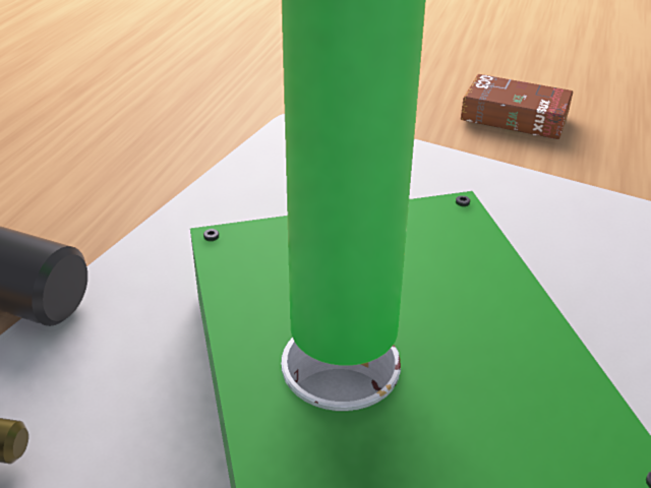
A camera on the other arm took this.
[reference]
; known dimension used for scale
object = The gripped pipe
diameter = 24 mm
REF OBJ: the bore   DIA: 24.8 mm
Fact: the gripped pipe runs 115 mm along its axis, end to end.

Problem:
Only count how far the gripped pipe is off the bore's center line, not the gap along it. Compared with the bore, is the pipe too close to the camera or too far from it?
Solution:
Too far
